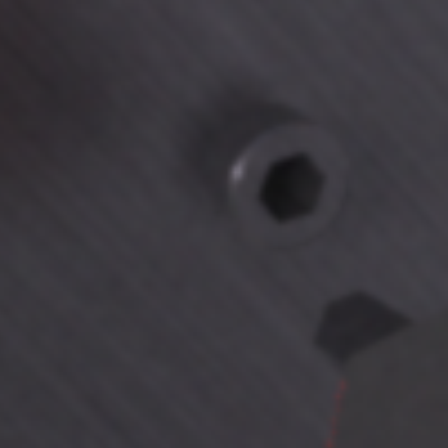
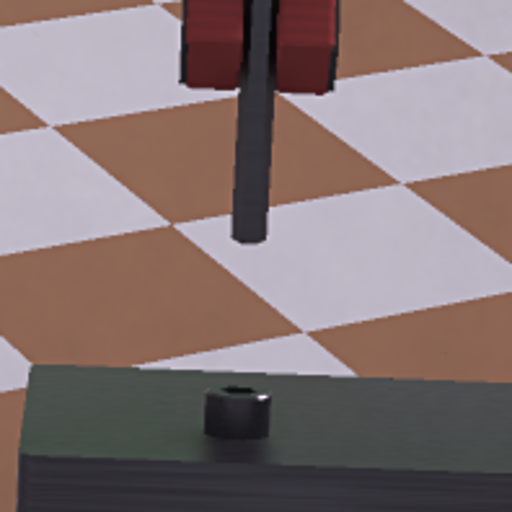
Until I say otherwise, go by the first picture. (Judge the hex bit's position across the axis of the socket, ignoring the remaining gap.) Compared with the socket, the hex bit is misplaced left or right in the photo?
Left

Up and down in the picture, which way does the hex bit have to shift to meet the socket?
Up

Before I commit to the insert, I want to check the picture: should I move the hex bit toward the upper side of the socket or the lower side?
Move it toward the upper side in the picture.

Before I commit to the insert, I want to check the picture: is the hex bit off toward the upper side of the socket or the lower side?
It's off toward the lower side in the picture.
